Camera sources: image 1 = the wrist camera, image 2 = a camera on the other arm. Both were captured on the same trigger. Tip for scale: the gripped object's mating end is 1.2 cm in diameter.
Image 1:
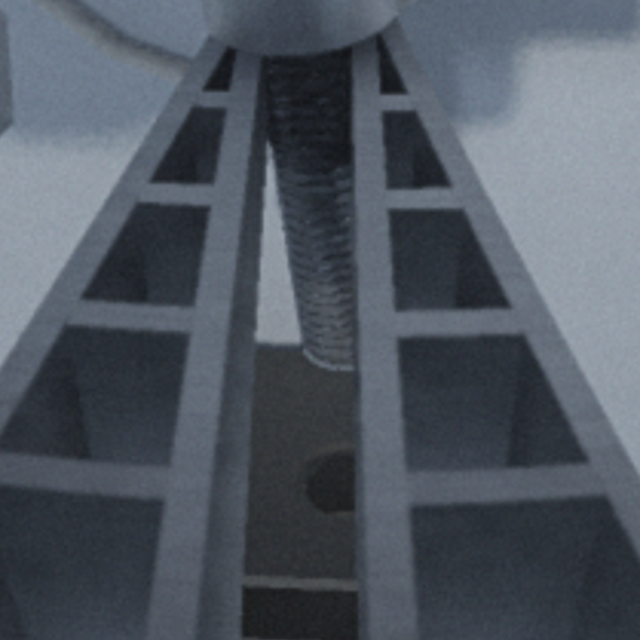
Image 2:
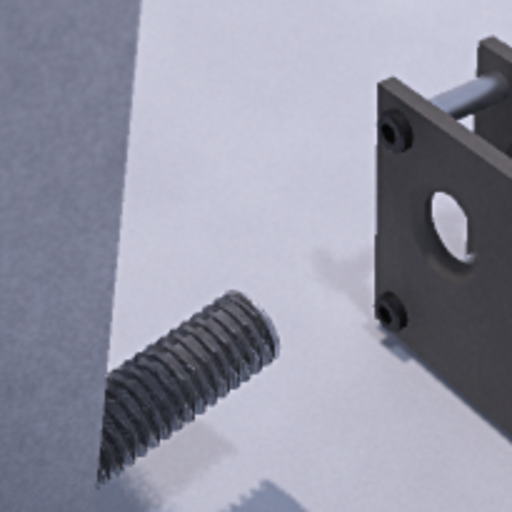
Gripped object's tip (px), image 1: [345, 343]
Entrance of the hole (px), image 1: [346, 481]
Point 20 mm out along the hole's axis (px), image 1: [346, 402]
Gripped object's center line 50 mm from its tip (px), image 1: [303, 26]
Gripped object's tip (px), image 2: [254, 324]
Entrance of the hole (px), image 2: [442, 233]
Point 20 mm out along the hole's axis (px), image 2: [335, 287]
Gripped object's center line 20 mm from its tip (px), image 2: [136, 407]
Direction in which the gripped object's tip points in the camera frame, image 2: [0.65, -0.46, 0.60]
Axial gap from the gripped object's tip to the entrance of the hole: 0.0340 m
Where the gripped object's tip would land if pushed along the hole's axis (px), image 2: [443, 229]
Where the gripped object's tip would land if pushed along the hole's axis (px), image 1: [345, 486]

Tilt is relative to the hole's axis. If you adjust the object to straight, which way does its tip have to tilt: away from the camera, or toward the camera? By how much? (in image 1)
Away from the camera, 5 degrees

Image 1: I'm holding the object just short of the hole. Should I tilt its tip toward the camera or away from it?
Away from the camera.

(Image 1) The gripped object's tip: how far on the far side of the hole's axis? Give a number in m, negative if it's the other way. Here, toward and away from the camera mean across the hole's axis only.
-0.0009

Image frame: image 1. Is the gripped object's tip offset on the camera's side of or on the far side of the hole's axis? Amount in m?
Camera's side, 0.0009 m

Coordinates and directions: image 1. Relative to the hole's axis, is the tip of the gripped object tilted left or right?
Right

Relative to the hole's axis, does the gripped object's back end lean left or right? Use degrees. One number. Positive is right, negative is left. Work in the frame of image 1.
-6

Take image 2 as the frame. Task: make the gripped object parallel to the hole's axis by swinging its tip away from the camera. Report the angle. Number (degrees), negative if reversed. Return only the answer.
0
